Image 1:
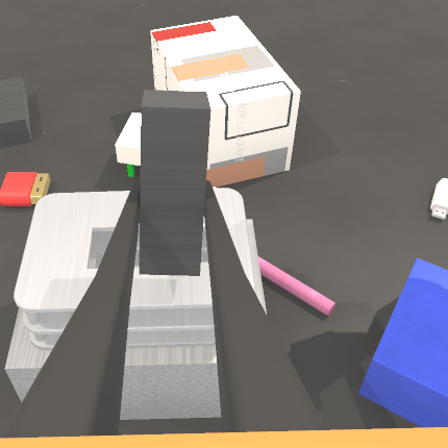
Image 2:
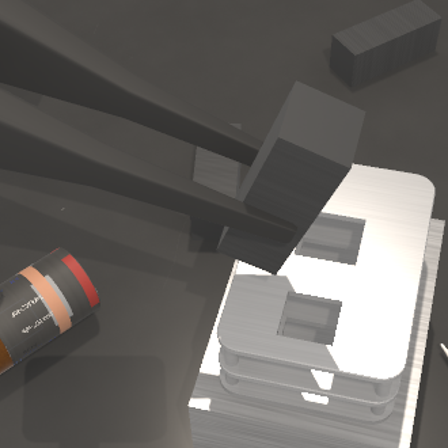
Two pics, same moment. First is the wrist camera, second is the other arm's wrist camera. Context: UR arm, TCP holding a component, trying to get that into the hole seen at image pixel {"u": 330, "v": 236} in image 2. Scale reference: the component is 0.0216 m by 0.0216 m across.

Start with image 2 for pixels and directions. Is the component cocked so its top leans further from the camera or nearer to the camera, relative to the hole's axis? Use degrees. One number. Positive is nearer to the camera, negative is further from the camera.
8
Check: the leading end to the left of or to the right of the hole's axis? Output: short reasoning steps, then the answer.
Leading end at (254, 237), hole at (330, 236)
Gap along the axis ≈ 19.4 mm
Pushed straight in, it lands at (253, 274)
Its miss has a component of 73.9 px to the left
Scale that way ≈ 2.76 px/mm
Offset = 73.9 / 2.76 = 26.8 mm
Answer: Left
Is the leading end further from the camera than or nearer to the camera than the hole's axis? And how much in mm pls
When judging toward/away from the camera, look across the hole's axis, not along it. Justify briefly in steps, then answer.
Image 2: leading end at (254, 237), hole at (330, 236)
Image 1: leading end at (169, 259), hole at (116, 246)
Let g be the gap along the axis, d the offset away from image 2's camera, and s the offset to the right in image 2
s ≈ -26.8 mm
In image 2 it looks -3.0 mm out along the axis: 0.66 g + 0.75 d + 0.05 s = -3.0
In image 1 it looks 18.6 mm across the axis (right is positive): -1.0 d + 0.04 s = 18.6
Solving: g = 19.8 mm, d = -19.7 mm
Answer: 19.7 mm nearer
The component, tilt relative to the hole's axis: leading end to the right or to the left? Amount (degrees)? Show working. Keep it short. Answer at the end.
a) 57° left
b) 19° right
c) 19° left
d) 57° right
Leading end at (254, 237)
50 mm back along its center line: (308, 148)
If it were straight, that would be at (254, 122)
The difference has a component of 55.5 px to the right
At about 3.48 px/mm, that's 55.5 / 3.48 = 15.9 mm
Its top leans asin(15.9 / 50) = 19° that way, so its leading end points to the left
Answer: c
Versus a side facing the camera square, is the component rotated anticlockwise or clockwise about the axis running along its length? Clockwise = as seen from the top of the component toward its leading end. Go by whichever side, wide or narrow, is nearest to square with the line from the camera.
Anticlockwise
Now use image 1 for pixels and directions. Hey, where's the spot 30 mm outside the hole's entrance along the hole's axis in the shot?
(107, 196)
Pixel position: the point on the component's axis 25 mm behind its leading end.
(171, 198)
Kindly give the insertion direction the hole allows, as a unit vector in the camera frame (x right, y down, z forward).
[0.03, 0.72, 0.69]
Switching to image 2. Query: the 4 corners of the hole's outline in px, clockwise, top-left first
(306, 209), (366, 219), (355, 265), (293, 254)
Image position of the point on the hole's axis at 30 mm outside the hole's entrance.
(337, 177)
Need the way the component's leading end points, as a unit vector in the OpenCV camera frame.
[-0.29, 0.38, 0.88]
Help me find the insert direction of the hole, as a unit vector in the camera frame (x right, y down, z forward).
[0.02, 0.54, 0.84]
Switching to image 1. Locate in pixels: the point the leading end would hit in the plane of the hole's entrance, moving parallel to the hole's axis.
(171, 290)
